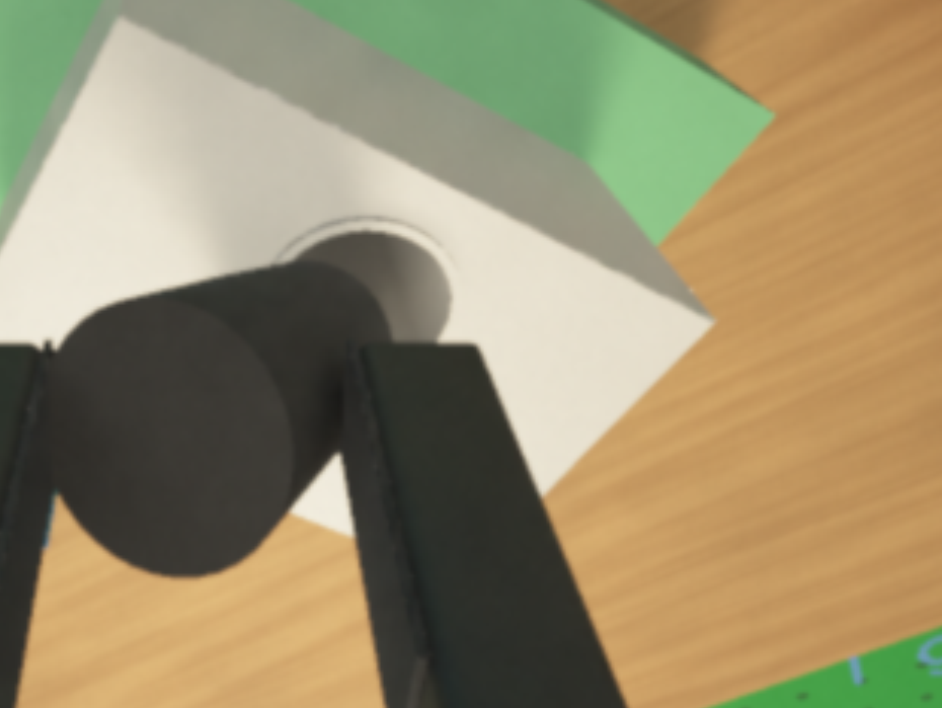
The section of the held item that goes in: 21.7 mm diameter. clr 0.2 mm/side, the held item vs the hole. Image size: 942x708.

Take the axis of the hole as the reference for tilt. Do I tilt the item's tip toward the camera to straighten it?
Yes.
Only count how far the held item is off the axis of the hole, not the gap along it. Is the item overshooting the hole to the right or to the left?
left
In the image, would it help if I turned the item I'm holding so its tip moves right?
No
